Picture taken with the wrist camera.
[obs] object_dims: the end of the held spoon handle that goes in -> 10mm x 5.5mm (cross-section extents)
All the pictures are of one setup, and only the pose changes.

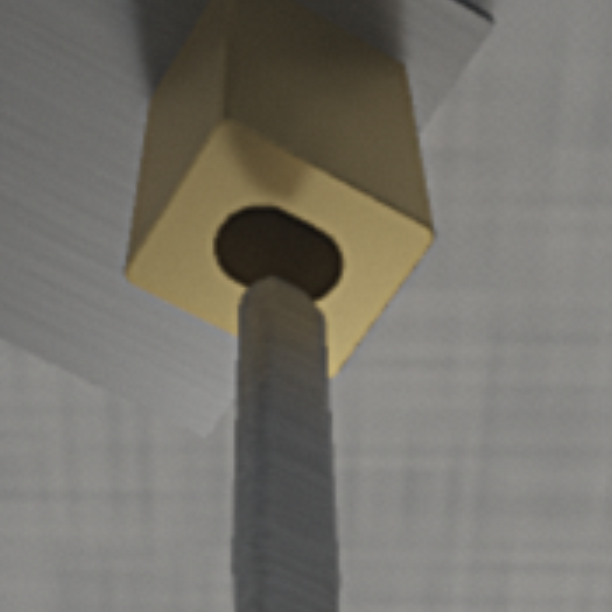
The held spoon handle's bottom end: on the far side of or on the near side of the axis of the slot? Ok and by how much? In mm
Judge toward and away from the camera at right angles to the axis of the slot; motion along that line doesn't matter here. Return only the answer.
0 mm

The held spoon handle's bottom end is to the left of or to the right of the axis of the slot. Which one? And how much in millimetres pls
0 mm

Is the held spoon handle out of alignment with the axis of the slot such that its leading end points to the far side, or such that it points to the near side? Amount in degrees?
0.1° to the far side

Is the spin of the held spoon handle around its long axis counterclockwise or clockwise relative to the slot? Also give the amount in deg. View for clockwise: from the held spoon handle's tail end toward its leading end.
0.0°
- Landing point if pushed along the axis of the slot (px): (281, 254)
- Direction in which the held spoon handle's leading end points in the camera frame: [0.00, -0.52, 0.85]
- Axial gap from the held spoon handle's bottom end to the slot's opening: 9 mm

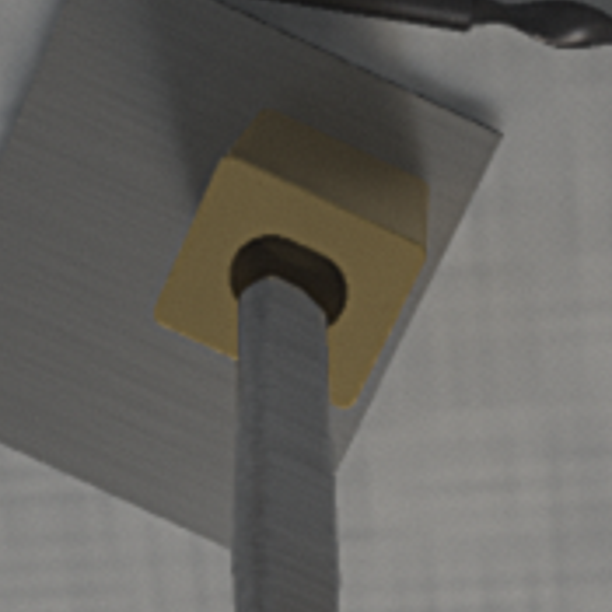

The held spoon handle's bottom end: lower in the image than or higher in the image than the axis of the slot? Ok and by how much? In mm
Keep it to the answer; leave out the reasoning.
6 mm higher

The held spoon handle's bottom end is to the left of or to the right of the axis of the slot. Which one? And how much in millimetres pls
2 mm right

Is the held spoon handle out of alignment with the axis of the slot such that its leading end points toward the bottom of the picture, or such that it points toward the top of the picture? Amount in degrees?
16.9° up

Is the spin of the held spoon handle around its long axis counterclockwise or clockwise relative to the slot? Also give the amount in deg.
7.1° clockwise
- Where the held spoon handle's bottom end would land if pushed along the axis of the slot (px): (303, 242)
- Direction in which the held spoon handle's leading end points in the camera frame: [0.00, -0.52, 0.85]

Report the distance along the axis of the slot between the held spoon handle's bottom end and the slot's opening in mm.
Can't tell exactly when looking along the axis: roughly 12 to 34 mm. A side view would settle it.

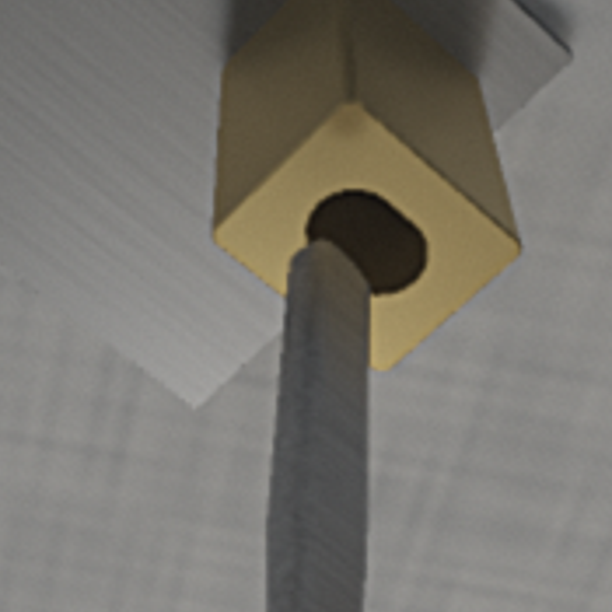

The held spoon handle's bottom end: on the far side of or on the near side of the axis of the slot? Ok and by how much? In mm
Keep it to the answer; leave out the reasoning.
5 mm to the near side

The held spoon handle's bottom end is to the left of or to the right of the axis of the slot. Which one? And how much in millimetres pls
4 mm left

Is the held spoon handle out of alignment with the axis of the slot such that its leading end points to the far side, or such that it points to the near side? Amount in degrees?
1.9° to the near side

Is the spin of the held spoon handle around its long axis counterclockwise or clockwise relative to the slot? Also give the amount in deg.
1.9° clockwise
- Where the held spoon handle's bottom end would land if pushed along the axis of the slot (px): (327, 210)
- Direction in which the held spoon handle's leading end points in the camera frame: [0.05, -0.56, 0.83]
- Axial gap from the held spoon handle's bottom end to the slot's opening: 12 mm

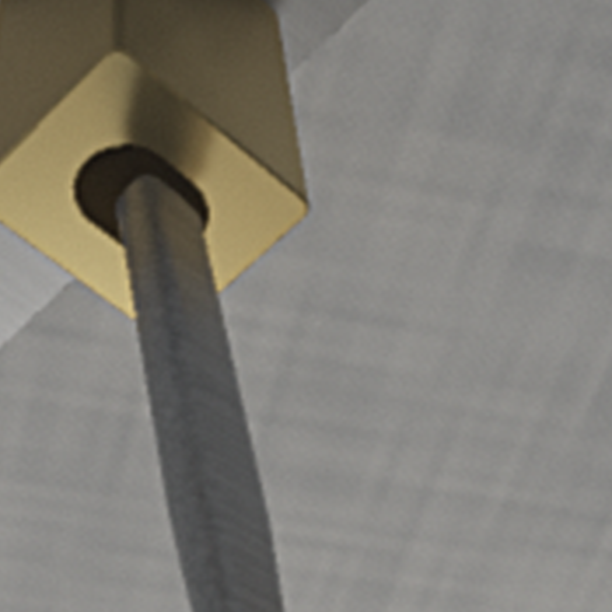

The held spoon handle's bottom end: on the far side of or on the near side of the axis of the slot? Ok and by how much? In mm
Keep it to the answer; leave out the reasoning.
2 mm to the near side

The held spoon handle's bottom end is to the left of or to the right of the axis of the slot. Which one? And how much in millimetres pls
1 mm right

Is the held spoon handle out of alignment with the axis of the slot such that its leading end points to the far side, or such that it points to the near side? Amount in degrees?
5.0° to the near side

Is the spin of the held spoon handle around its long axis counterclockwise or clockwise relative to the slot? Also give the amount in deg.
0.6° clockwise
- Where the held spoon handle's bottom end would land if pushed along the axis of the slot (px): (155, 188)
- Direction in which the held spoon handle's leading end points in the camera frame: [-0.16, -0.64, 0.75]
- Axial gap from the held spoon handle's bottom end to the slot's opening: 1 mm

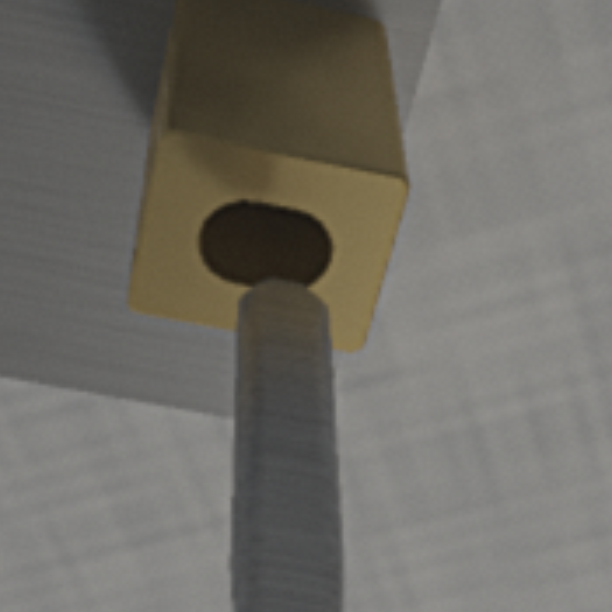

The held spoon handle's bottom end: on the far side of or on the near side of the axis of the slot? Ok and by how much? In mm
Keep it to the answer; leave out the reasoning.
0 mm

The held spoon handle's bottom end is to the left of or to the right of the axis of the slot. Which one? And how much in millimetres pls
2 mm right

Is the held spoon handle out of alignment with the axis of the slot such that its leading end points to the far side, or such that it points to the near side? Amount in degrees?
0.0°

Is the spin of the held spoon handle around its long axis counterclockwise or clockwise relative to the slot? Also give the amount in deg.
0.0°
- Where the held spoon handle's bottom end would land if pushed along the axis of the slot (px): (282, 250)
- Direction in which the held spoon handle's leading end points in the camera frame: [0.00, -0.52, 0.85]
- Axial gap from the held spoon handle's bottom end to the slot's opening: 10 mm

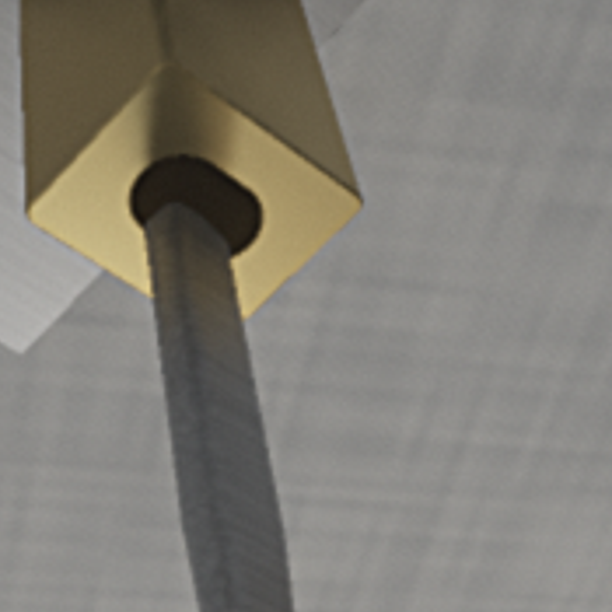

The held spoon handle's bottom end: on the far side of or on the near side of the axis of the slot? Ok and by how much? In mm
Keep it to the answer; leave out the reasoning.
1 mm to the far side

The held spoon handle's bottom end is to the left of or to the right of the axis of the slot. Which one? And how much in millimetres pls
2 mm left

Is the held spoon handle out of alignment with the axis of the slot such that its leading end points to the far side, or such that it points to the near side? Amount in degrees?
0.1° to the far side

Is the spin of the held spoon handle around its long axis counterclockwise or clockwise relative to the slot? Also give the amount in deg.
0.0°
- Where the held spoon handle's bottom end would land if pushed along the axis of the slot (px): (183, 221)
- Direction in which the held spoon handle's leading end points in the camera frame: [-0.13, -0.61, 0.78]
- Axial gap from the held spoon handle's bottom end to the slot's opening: 0 mm

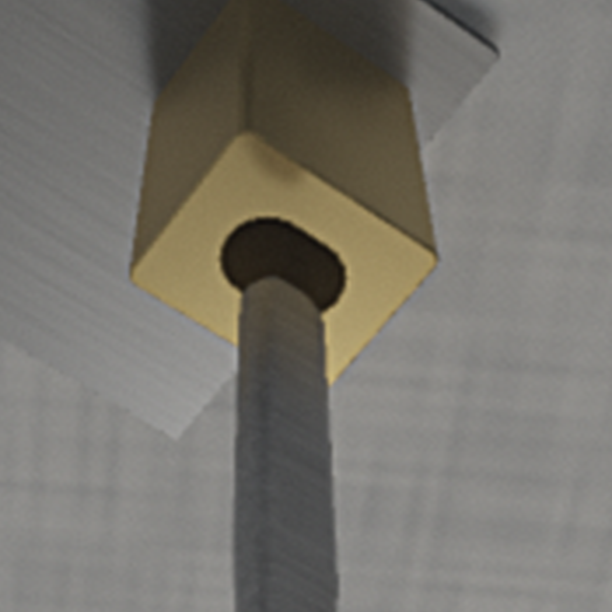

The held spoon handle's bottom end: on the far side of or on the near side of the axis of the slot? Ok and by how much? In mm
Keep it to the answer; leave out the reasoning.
3 mm to the near side

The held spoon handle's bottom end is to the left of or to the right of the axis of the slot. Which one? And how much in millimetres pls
0 mm

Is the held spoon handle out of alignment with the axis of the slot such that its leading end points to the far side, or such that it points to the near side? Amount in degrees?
0.0°

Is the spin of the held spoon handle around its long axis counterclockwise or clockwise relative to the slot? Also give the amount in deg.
0.0°
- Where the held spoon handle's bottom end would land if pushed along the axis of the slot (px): (281, 249)
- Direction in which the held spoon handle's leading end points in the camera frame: [0.00, -0.52, 0.85]
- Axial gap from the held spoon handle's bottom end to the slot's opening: 11 mm

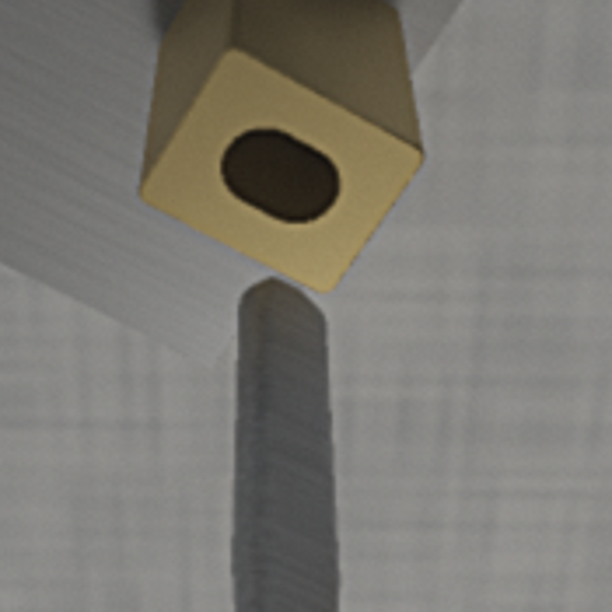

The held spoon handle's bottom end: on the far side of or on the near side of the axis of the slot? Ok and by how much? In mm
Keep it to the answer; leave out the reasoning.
0 mm

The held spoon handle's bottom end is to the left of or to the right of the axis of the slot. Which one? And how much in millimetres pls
0 mm

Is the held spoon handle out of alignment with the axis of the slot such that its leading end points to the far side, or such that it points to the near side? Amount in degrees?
0.0°

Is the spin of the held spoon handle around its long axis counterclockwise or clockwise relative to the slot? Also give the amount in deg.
0.0°
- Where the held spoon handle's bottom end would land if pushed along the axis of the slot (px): (280, 176)
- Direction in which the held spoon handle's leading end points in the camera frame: [0.00, -0.52, 0.85]
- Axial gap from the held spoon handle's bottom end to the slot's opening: 29 mm
